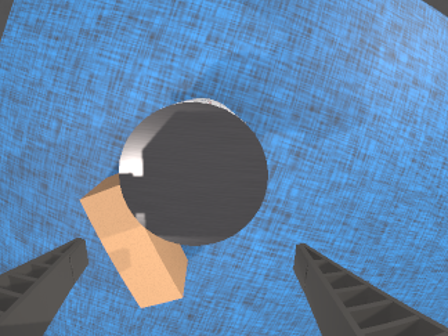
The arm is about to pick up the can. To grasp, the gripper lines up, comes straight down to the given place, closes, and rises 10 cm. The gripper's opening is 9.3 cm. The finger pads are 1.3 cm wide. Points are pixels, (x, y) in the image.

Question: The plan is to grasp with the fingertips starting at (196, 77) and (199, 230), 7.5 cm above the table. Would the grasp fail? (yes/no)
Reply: no
